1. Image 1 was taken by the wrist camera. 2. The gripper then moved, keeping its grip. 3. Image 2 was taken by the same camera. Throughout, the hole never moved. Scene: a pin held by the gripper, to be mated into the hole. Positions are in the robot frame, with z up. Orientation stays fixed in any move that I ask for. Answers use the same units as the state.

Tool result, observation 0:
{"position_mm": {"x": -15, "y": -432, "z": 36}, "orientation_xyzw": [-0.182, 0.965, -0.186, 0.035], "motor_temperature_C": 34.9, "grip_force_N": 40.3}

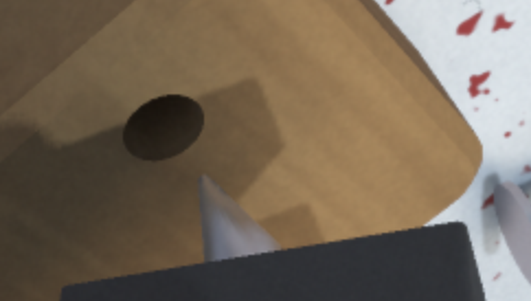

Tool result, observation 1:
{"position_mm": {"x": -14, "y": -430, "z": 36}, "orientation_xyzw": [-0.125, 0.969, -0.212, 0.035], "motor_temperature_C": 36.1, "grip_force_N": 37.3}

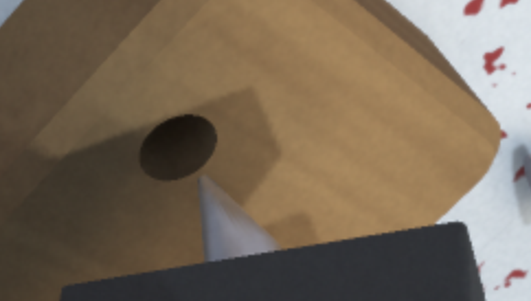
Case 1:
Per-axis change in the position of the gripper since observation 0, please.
{"x": 1, "y": 2, "z": 0}
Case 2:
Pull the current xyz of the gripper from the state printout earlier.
{"x": -14, "y": -430, "z": 36}
